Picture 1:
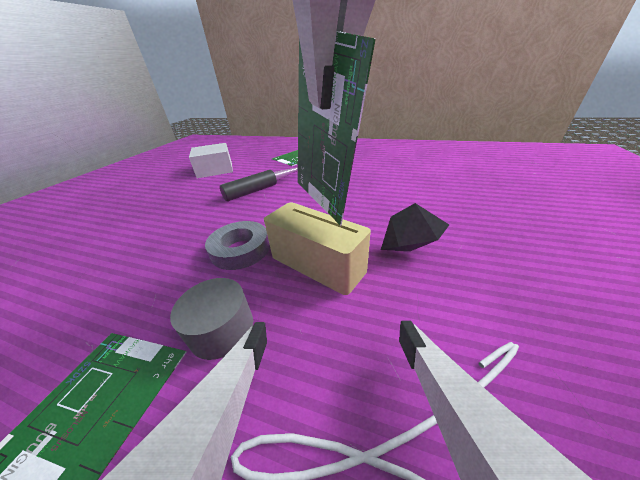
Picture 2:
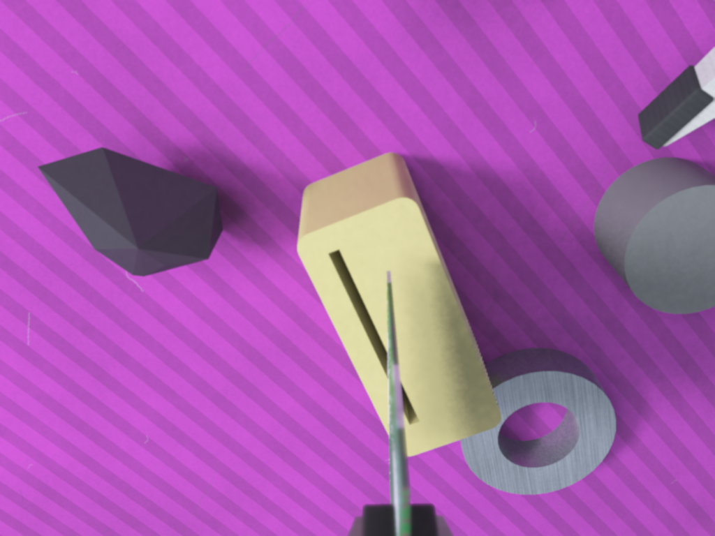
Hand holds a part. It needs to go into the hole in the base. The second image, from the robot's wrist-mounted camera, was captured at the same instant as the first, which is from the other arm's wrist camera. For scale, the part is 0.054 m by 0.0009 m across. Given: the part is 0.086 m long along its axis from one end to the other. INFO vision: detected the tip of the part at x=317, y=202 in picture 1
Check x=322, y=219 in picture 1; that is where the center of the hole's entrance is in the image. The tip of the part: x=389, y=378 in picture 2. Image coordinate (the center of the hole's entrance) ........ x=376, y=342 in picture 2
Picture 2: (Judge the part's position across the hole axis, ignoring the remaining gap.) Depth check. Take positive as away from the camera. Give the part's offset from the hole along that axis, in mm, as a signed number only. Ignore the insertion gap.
+1.6
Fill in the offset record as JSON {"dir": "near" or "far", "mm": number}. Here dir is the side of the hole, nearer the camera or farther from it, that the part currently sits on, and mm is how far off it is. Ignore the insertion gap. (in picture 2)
{"dir": "far", "mm": 1.6}
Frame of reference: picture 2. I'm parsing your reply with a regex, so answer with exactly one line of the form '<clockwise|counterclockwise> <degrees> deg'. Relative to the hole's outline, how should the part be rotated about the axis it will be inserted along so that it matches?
counterclockwise 21 deg
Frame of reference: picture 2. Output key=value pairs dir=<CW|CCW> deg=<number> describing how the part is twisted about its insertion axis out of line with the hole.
dir=CW deg=21
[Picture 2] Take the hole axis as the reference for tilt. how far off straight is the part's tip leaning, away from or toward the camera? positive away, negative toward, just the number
+10°
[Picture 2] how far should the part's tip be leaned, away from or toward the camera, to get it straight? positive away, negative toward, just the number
-10°
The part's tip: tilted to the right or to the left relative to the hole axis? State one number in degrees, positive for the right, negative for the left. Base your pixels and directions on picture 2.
2
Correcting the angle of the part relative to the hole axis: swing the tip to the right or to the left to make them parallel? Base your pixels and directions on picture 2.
left
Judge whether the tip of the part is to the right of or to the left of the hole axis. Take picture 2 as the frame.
right
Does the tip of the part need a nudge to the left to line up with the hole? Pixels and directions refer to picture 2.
yes
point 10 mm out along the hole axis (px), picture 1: x=321, y=207
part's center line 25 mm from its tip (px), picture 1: x=320, y=167
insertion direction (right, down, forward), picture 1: [0.06, 0.79, 0.60]
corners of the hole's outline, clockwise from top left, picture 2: x=328, y=253, x=339, y=249, x=419, y=421, x=409, y=424
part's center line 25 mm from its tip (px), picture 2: x=392, y=431
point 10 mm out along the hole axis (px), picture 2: x=379, y=364
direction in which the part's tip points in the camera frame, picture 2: [0.01, -0.27, 0.96]
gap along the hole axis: 14.0 mm
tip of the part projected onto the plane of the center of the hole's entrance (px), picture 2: x=385, y=347
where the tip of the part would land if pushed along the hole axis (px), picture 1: x=318, y=220
